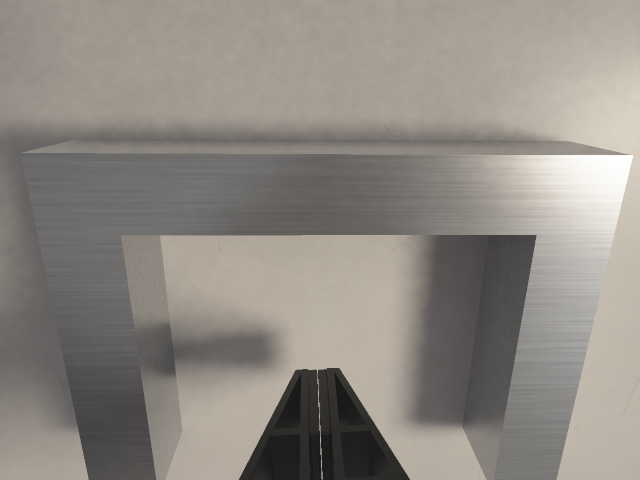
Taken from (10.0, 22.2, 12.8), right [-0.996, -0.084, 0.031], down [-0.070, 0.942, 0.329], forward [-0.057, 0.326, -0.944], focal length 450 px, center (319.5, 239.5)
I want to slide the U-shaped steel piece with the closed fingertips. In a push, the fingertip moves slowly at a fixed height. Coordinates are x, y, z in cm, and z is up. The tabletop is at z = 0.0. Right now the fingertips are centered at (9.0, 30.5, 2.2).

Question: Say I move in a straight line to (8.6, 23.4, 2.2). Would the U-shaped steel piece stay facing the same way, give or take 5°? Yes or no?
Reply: Yes
